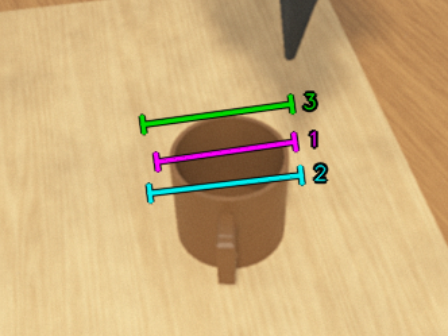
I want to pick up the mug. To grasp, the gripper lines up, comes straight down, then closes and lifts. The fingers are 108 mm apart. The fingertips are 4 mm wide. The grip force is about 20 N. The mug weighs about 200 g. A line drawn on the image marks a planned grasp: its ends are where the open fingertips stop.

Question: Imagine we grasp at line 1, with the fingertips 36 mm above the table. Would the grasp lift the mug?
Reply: No.
